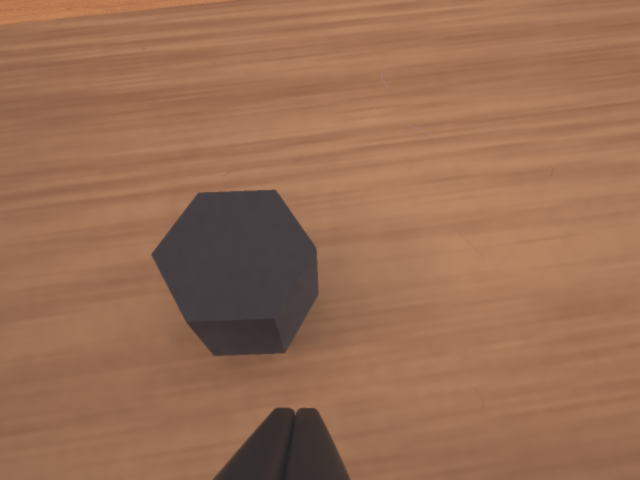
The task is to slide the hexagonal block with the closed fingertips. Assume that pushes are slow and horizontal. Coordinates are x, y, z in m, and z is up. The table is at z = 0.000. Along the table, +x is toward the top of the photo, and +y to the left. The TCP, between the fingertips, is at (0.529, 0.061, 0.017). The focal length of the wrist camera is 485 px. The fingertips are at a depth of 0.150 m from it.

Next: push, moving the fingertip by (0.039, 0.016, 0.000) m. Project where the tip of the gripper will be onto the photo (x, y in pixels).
(251, 300)

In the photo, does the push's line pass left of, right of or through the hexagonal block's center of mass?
Through it

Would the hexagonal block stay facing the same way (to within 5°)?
Yes

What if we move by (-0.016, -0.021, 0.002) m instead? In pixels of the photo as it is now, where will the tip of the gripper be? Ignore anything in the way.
(366, 477)

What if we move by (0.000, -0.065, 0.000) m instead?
(507, 419)

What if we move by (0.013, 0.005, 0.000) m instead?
(281, 377)
